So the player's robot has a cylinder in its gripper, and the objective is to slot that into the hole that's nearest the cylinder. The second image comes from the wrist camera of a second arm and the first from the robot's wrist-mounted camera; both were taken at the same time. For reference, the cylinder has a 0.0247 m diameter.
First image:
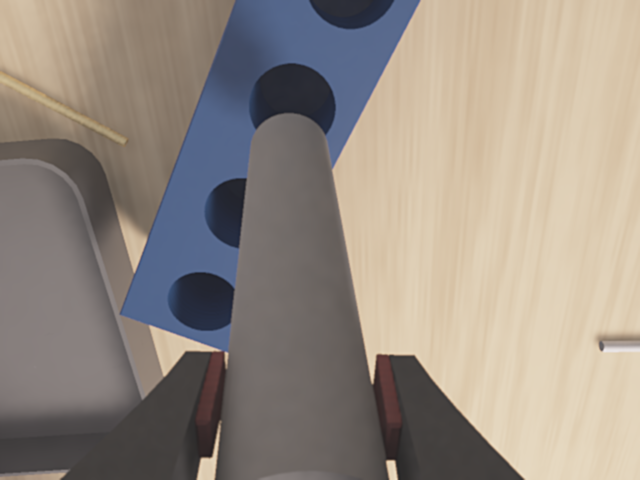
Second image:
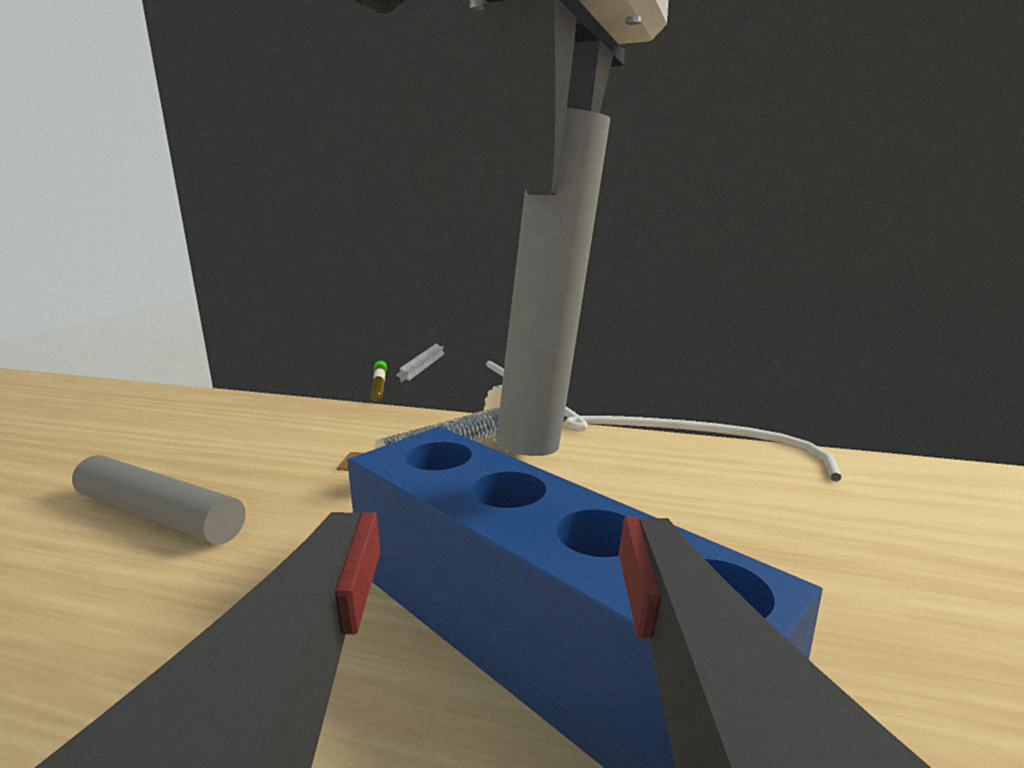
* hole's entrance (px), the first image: [292, 108]
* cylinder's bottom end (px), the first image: [289, 150]
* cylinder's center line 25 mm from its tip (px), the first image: [290, 188]
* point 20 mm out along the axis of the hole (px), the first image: [290, 124]
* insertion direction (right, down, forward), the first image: [-0.01, -0.47, 0.88]
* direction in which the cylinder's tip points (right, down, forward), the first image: [-0.06, -0.57, 0.82]
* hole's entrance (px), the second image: [508, 488]
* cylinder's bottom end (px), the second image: [527, 442]
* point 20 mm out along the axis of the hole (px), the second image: [508, 443]
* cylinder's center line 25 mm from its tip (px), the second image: [535, 381]
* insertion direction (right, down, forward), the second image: [0.01, 0.95, 0.32]
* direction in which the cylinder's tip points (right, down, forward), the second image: [-0.12, 0.94, 0.31]
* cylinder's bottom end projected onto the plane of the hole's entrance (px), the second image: [527, 492]
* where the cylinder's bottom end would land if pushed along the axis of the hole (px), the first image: [291, 131]
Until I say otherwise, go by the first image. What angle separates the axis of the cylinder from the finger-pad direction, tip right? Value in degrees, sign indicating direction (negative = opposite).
-3
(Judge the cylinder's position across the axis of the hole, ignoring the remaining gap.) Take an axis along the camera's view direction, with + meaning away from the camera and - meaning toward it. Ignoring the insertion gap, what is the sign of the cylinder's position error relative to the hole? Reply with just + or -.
+
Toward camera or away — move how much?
8.1 mm toward the camera.
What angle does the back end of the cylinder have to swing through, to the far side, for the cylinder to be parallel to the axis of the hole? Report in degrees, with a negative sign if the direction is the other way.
-6
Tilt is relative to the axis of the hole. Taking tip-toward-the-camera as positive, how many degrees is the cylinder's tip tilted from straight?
6 degrees
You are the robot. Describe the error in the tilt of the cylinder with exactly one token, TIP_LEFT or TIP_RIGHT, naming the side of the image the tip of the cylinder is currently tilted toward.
TIP_LEFT
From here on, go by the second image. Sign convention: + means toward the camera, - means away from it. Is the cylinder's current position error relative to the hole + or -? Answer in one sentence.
The error is +.
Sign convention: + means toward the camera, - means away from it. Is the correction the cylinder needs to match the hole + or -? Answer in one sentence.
The correction is -.
